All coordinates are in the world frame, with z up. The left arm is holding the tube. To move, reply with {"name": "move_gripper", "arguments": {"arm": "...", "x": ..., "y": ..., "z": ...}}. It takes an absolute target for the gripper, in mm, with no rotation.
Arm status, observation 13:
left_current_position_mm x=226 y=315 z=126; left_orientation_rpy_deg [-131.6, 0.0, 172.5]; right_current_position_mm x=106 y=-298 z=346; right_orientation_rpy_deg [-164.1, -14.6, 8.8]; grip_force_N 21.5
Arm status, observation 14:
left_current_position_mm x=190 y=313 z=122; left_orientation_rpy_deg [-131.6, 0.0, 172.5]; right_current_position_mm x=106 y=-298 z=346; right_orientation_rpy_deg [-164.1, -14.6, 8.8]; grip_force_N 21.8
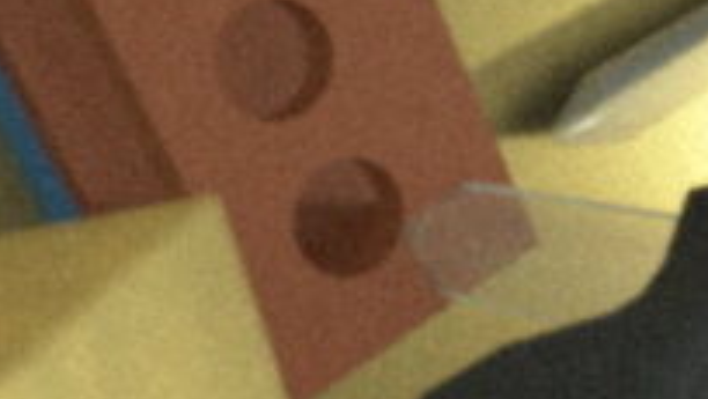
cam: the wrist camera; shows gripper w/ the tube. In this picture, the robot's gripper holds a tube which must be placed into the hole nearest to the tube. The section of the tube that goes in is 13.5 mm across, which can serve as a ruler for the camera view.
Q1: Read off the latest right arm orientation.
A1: [-164.1, -14.6, 8.8]
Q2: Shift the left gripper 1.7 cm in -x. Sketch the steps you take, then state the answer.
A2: Now at x=190 y=313 z=122
Move by x=-17 y=0 z=0
x: 190 - 17 = 173
y: 313 + 0 = 313
z: 122 + 0 = 122
Answer: {"name": "move_gripper", "arguments": {"arm": "left", "x": 173, "y": 313, "z": 122}}
